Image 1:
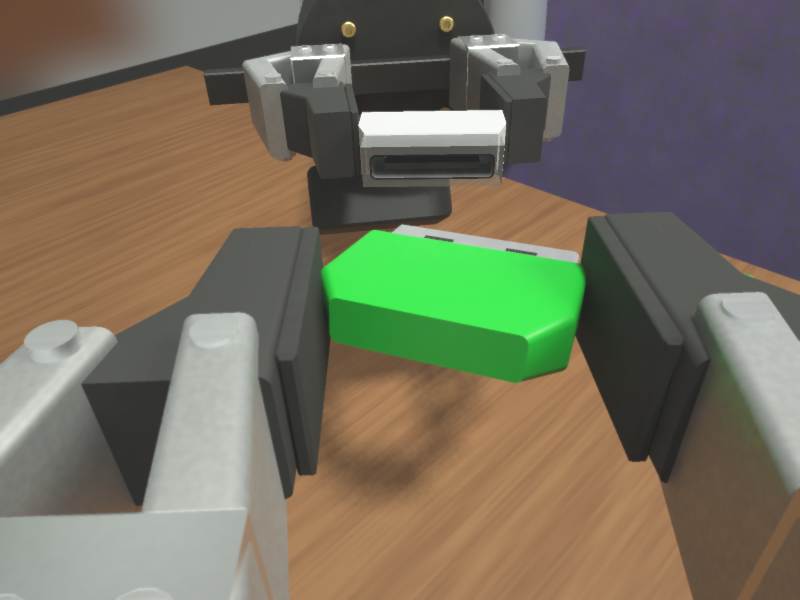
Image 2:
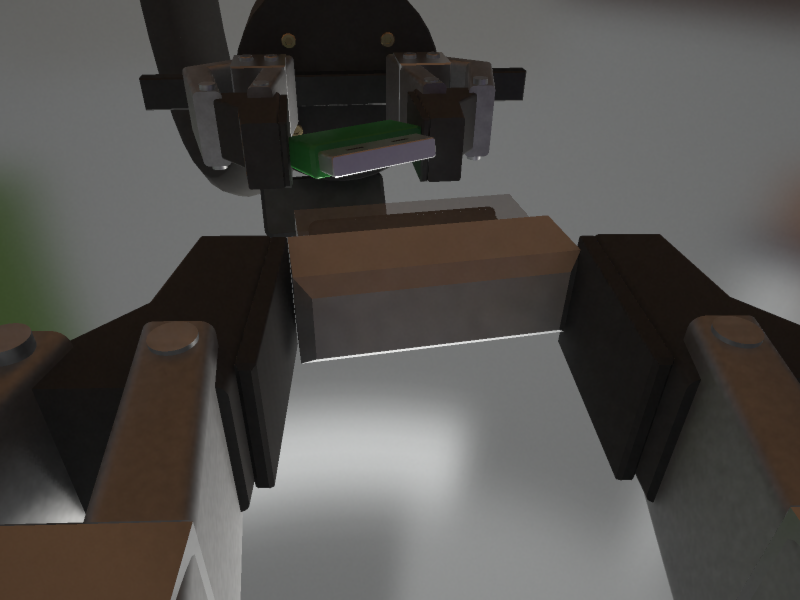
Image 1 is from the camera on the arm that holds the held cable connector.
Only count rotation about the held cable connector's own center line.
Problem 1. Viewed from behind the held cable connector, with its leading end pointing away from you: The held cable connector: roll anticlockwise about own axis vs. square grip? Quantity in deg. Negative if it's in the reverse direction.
-4.1
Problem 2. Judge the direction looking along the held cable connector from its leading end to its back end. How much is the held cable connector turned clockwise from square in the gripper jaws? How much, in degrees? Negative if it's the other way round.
-4.1
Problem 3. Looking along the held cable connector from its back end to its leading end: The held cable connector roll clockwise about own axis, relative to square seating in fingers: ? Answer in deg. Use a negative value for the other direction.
4.1
